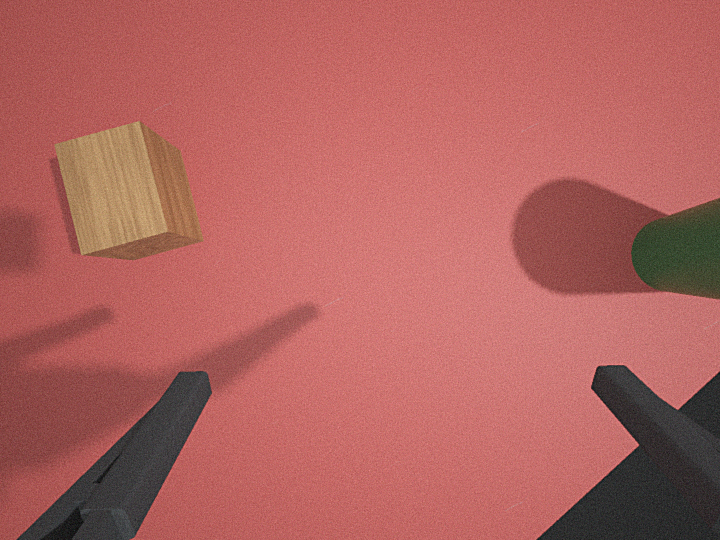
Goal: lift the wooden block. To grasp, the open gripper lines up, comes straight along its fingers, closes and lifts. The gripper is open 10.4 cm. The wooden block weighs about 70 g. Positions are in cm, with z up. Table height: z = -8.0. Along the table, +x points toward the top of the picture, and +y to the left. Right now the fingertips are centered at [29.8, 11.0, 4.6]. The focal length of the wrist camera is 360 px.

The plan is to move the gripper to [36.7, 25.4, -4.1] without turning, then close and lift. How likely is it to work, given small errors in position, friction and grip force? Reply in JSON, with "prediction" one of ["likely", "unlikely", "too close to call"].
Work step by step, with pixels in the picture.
Open fingertips: [12, 203] and [209, 199]
Their height above the table: 3.9 cm
Way in: clear.
The fingers overlap it by 0.5 cm from their tips.
Width at the pads: 4.8 cm
Once gripped, the pads press on it about 10° from head-on.
Weight: about 70 g
Center of mass: [136, 197]
The pads can hold that.
Answer: {"prediction": "likely"}

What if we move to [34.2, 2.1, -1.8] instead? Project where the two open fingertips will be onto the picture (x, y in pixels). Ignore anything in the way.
[468, 246] and [697, 242]

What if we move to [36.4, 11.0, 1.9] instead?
[246, 174] and [538, 168]
